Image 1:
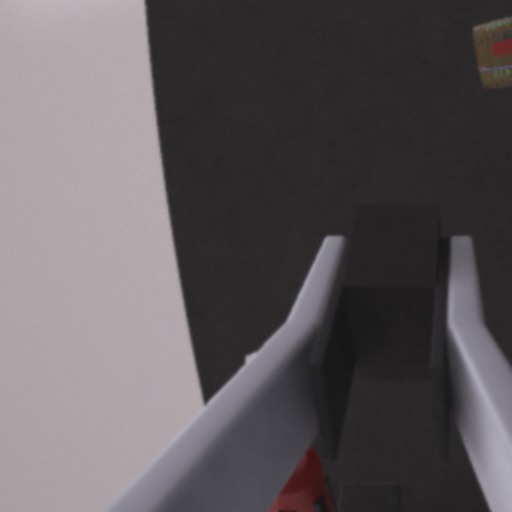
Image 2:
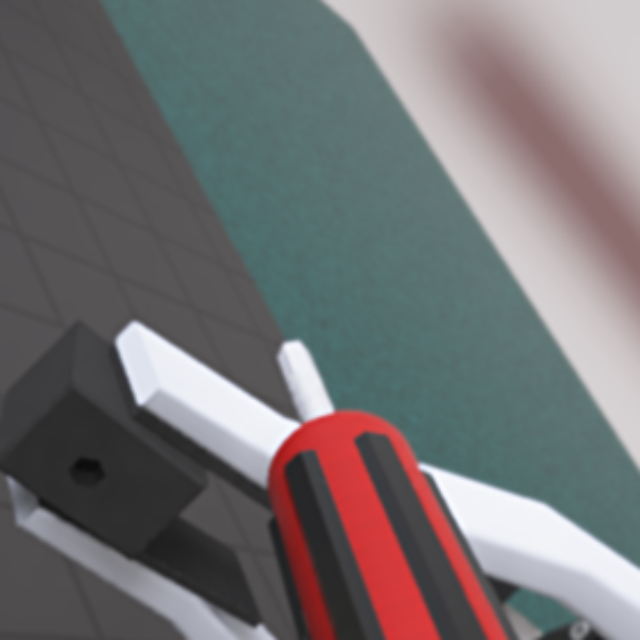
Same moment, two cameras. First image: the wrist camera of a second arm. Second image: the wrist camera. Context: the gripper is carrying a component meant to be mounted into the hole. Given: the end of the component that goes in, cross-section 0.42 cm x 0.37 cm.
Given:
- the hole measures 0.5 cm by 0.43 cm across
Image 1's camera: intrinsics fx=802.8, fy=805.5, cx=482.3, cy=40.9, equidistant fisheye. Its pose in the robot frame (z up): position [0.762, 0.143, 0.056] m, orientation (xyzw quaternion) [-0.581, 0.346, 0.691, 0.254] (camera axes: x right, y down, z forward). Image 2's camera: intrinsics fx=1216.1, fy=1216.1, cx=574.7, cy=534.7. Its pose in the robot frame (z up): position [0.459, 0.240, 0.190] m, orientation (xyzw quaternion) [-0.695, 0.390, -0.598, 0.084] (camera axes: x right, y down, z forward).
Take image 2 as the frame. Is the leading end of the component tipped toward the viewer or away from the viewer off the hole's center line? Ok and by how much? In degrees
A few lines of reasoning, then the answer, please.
If it were straight, the component would be seen about 20° from end-on
It's seen about 23° from end-on
Its rear end leans 23 - 20 = 3° away from the viewer, so its leading end points toward the viewer
Final answer: Toward, 3°
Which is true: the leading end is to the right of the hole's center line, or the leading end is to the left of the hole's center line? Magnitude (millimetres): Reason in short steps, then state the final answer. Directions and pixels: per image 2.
Leading end at (293, 354), hole at (86, 472)
Gap along the axis ≈ 0.3 mm
Pushed straight in, it lands at (292, 353)
Its miss has a component of 218.4 px to the right
Scale that way ≈ 7.43 px/mm
Offset = 218.4 / 7.43 = 29.4 mm
Final answer: Right, 29.4 mm
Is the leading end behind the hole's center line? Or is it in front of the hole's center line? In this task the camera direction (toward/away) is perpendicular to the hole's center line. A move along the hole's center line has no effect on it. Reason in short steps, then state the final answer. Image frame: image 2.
Image 2: leading end at (293, 354), hole at (86, 472)
Image 1: leading end at (254, 358), hole at (408, 332)
Let g be the gap along the axis, d the offset away from image 2's camera, and s the offset to the right in image 2
s ≈ 29.4 mm
In image 2 it looks -18.8 mm out along the axis: 0.42 g + 0.89 d - 0.17 s = -18.8
In image 1 it looks 3.4 mm out along the axis: 0.68 g + 0.6 d + 0.42 s = 3.4
Solving: g = 0.9 mm, d = -15.9 mm
Final answer: In front
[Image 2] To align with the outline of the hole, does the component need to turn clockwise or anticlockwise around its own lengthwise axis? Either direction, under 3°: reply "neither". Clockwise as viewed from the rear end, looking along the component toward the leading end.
Clockwise
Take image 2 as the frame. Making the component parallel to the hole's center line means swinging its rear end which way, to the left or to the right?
Left
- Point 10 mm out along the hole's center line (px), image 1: (411, 362)
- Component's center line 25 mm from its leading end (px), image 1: (275, 433)
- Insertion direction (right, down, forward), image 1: [-0.01, -0.90, -0.45]
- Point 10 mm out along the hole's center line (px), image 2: (84, 503)
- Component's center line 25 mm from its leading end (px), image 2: (322, 430)
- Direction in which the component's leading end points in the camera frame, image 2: [-0.34, -0.50, 0.80]
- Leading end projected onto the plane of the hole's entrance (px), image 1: (254, 358)
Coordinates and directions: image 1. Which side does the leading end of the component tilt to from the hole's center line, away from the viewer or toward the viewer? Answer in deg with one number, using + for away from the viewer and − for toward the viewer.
+3
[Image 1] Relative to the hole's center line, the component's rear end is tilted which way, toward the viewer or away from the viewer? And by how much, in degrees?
Toward, 3°
